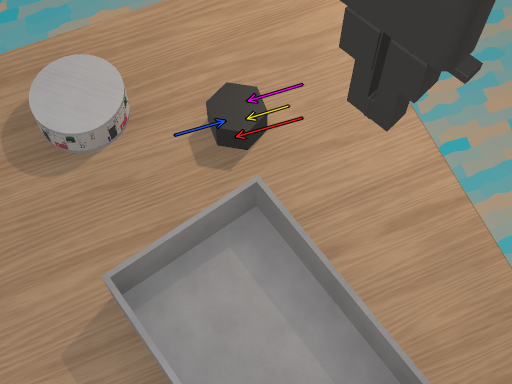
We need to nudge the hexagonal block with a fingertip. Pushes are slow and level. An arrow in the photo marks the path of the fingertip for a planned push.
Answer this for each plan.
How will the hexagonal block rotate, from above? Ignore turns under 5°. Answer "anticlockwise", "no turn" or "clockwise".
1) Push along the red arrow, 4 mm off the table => clockwise
